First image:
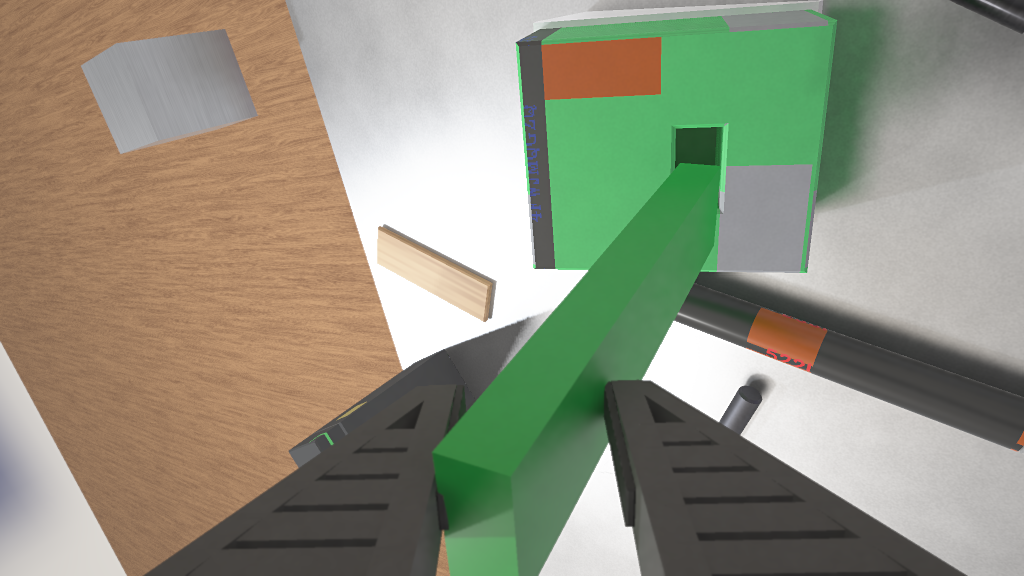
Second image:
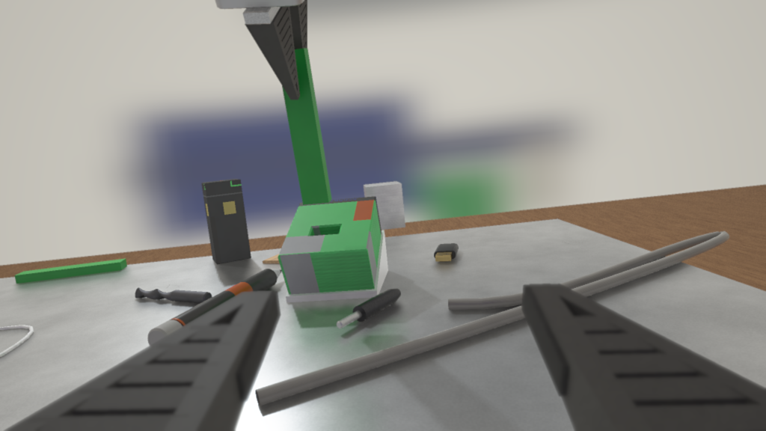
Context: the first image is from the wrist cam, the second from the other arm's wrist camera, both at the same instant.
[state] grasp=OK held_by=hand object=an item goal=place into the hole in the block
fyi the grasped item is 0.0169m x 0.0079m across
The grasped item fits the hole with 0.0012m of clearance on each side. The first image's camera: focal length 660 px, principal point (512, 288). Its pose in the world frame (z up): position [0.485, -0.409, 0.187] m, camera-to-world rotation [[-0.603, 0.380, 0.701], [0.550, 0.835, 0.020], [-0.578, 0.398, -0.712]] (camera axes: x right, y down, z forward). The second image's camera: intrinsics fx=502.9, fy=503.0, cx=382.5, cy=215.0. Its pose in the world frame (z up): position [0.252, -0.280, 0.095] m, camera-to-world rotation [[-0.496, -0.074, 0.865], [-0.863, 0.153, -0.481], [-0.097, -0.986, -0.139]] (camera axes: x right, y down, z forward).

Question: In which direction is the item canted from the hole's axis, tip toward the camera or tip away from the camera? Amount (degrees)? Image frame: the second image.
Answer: 14 deg toward

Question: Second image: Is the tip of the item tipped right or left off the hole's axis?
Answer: left

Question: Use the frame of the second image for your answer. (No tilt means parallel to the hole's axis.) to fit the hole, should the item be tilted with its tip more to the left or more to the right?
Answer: right

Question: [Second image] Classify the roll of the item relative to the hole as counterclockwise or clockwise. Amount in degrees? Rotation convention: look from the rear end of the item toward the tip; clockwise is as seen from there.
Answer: 2 deg clockwise

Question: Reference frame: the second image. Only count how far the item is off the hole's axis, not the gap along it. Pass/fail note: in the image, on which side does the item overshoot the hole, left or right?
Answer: Left

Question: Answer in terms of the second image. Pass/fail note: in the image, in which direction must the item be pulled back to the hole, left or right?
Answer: Right

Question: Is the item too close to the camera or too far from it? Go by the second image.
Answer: Too far

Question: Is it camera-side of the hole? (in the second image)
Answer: No.
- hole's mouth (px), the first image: (698, 170)
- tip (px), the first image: (697, 204)
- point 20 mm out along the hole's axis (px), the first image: (700, 198)
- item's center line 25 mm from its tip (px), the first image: (665, 252)
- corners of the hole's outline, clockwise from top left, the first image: (675, 129), (723, 127), (719, 210), (674, 210)
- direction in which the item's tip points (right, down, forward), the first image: [0.44, -0.43, 0.79]
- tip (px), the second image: (317, 202)
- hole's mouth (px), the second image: (325, 229)
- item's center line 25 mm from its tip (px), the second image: (311, 163)
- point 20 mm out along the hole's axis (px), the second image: (319, 203)
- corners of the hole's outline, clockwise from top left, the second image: (312, 226), (340, 224), (338, 233), (309, 235)
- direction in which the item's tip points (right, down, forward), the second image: [0.12, 0.95, 0.29]
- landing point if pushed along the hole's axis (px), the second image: (323, 229)
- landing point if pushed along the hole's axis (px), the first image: (694, 175)
